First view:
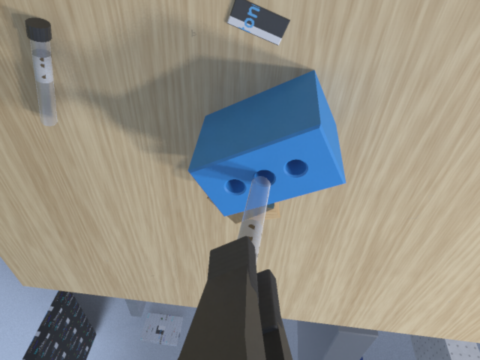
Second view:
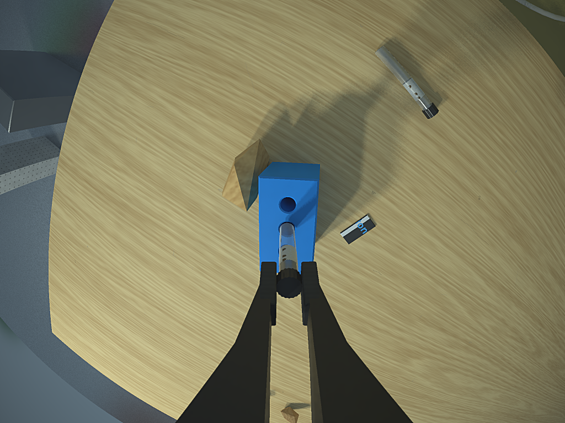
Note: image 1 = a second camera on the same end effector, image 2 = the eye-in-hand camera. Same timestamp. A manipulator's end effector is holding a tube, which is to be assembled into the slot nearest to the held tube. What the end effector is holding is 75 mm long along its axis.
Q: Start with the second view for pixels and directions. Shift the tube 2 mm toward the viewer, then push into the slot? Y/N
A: No. That move goes the wrong way. Swing the tube's back end 8° to the left and 2° away from the viewer, pivoting on its tip. Shift the tube 2 mm away from the viewer. Then push it straight in.

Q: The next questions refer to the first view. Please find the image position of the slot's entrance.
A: (264, 178)

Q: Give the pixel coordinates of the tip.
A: (261, 183)

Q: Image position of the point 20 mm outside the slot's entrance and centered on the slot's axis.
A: (262, 203)

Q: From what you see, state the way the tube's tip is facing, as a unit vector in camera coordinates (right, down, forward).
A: [0.18, -0.60, 0.78]

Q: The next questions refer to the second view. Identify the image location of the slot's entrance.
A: (287, 229)

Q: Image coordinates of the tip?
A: (287, 229)

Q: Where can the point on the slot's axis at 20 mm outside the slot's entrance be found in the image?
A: (283, 240)

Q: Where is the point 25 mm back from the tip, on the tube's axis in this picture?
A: (287, 244)

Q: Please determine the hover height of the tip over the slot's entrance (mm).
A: 4

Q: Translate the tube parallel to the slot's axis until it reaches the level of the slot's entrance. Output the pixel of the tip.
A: (287, 227)

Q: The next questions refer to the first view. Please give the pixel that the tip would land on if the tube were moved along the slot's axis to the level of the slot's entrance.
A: (261, 178)
